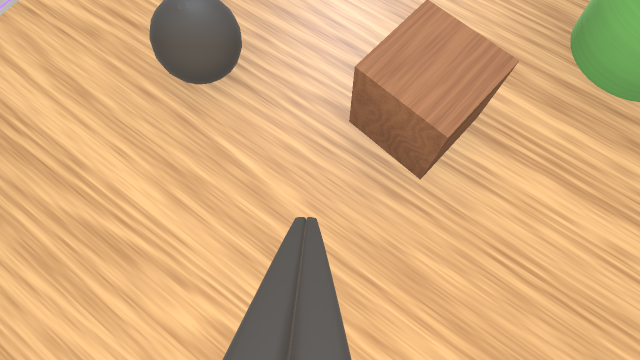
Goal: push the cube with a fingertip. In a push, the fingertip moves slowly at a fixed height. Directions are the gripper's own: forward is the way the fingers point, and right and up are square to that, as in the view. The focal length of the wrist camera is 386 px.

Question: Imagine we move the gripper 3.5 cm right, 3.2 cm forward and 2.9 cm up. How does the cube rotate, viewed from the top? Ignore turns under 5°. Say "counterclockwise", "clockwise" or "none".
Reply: none
